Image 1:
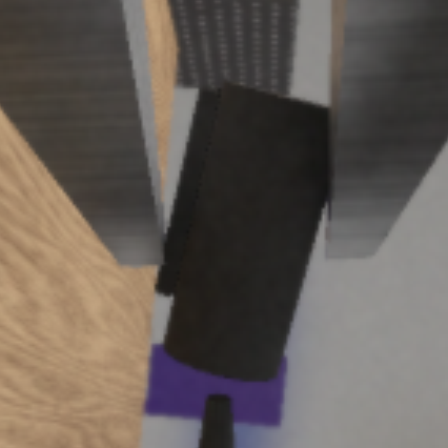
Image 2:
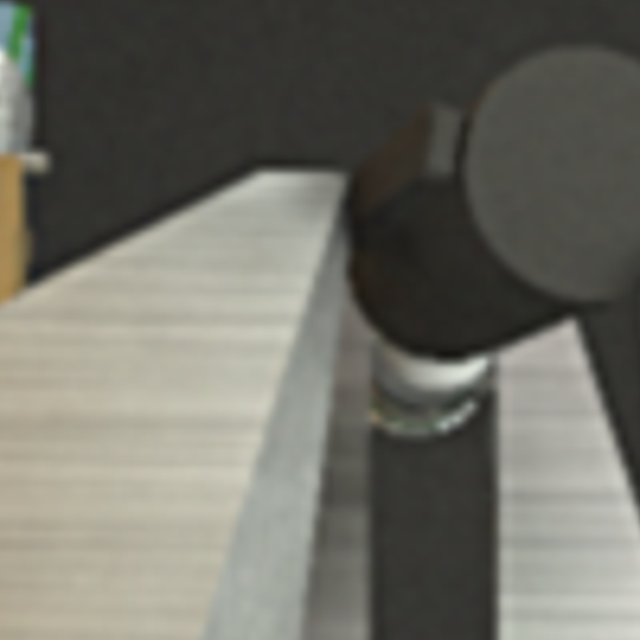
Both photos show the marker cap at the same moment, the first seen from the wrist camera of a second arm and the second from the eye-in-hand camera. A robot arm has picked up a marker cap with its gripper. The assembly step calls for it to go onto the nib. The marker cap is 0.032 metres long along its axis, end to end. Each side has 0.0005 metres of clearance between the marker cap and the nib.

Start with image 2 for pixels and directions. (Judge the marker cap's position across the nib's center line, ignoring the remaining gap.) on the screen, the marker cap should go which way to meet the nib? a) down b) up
a
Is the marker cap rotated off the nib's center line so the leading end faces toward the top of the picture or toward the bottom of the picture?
Down
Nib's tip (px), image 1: (218, 397)
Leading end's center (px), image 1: (219, 361)
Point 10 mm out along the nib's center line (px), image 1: (221, 318)
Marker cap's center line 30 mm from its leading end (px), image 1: (283, 113)
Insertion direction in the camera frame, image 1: [-0.03, 0.91, 0.42]
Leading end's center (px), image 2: (445, 260)
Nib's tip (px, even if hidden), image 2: (442, 315)
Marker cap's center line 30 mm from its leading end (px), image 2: (579, 178)
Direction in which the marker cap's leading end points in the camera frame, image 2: [-0.29, 0.18, 0.94]
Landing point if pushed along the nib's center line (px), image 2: (442, 266)
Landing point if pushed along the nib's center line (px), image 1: (218, 388)
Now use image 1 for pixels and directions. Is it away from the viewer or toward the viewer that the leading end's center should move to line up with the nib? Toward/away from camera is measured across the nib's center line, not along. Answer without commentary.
Toward
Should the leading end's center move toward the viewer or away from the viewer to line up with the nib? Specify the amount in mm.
Toward, 3.5 mm
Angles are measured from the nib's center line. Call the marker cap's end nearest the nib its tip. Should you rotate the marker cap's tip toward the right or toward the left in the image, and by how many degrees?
Toward the right, 12°
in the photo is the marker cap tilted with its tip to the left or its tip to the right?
left
